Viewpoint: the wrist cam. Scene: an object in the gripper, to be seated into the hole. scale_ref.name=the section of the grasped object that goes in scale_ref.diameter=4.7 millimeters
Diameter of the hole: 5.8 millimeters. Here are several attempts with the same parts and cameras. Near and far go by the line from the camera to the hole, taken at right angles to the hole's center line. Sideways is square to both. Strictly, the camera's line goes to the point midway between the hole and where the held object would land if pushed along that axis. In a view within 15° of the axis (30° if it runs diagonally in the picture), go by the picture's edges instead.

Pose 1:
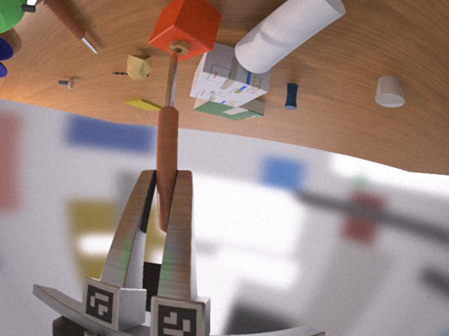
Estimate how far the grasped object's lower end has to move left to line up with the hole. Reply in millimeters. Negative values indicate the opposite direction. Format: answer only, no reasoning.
-1.5

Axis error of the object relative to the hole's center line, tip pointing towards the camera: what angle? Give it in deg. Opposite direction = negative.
-7.3
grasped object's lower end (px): x=175, y=49

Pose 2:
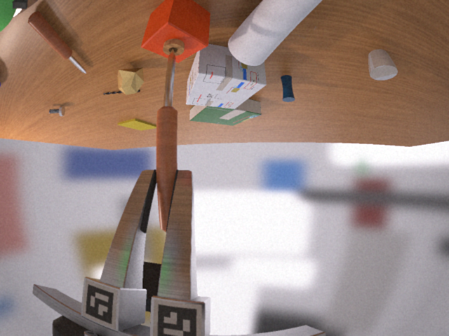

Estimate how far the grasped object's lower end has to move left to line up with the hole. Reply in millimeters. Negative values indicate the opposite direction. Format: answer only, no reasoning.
-0.4

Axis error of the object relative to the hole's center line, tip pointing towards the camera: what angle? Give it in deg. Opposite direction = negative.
0.6
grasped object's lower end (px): x=172, y=48

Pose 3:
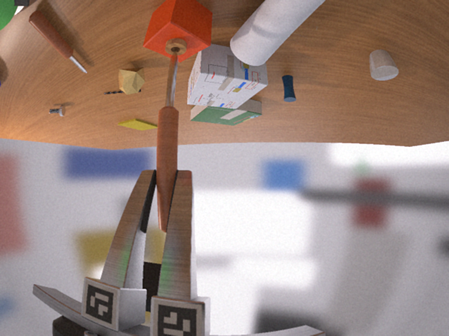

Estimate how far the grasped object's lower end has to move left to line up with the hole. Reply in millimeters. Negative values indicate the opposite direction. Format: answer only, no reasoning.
0.0

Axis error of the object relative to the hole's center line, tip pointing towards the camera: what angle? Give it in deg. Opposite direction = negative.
0.0
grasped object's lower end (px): x=175, y=49

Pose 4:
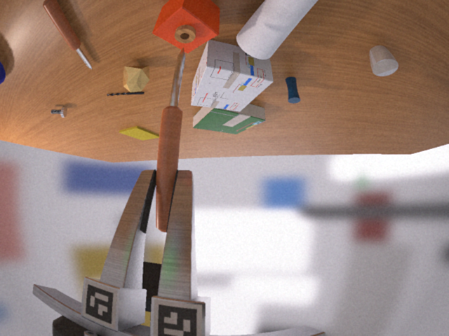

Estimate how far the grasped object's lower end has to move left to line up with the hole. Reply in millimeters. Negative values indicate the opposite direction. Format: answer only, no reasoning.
0.4

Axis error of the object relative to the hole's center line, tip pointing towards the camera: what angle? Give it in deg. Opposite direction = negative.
7.8
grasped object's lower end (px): x=183, y=47

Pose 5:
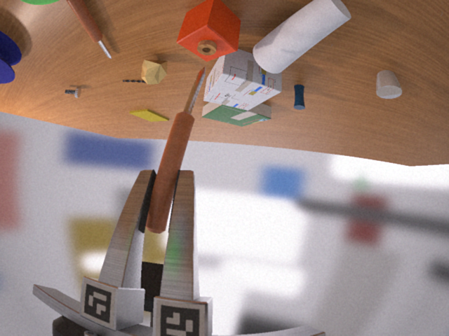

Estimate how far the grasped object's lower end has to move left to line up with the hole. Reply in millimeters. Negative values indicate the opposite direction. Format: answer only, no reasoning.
0.8

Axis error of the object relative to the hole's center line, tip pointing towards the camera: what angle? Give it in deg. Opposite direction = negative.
-12.1
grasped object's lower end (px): x=204, y=67

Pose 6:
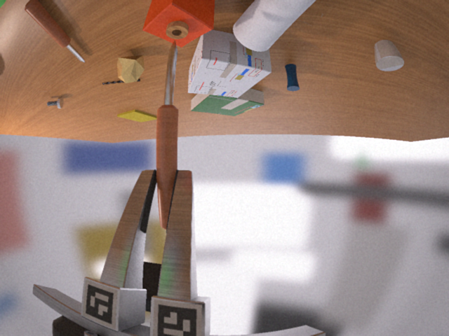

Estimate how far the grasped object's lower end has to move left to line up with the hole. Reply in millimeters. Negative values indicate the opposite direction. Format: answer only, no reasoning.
-0.5

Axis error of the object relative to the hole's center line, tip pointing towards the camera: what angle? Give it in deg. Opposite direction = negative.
5.5
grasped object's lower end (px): x=174, y=40

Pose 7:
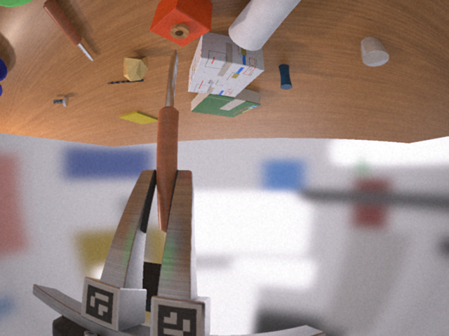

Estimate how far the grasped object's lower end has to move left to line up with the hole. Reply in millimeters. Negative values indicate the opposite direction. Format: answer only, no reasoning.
-0.7

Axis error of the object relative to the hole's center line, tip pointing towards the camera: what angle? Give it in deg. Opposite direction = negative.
0.0
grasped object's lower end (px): x=175, y=49

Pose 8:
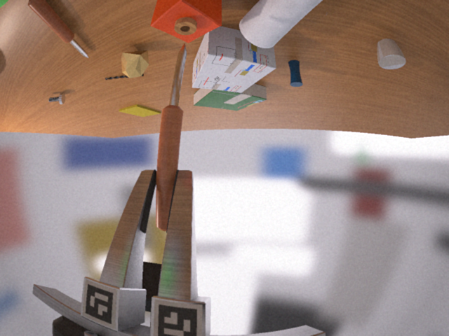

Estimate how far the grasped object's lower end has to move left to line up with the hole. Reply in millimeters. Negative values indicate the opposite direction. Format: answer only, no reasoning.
0.6

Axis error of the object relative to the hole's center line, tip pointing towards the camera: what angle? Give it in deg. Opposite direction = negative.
1.5
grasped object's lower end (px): x=184, y=43
